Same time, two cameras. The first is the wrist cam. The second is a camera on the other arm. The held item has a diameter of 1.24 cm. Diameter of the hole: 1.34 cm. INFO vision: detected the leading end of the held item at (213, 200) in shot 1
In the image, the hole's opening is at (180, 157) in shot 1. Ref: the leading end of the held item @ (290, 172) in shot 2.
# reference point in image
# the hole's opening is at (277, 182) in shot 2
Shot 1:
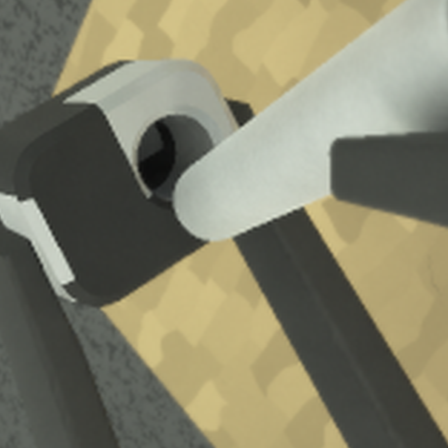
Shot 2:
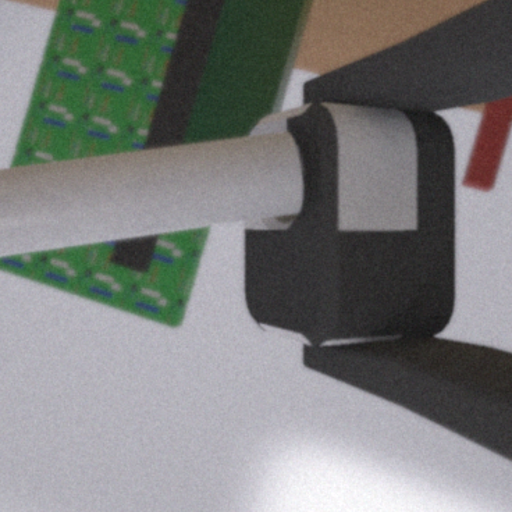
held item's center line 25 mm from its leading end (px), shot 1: (247, 180)
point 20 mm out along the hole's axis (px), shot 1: (240, 165)
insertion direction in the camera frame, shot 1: [-0.38, 0.02, 0.92]
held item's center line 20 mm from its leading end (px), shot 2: (158, 190)
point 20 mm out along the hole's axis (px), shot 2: (161, 179)
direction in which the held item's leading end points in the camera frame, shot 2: [0.98, -0.14, 0.12]
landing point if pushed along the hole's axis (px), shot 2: (303, 173)
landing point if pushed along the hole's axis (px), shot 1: (207, 199)
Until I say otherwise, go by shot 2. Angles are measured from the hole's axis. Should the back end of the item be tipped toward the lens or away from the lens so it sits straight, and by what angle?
Toward the lens, 17°
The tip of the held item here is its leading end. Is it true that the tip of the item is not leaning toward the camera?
No
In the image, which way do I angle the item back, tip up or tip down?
Tip down
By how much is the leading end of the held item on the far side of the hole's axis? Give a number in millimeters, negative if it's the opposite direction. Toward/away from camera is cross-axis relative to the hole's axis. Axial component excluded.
-7.7
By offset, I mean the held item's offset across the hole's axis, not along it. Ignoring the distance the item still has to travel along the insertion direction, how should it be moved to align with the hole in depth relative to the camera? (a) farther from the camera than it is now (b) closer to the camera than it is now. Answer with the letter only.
a
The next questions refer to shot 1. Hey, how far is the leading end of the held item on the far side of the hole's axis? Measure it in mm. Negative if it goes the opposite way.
5.6
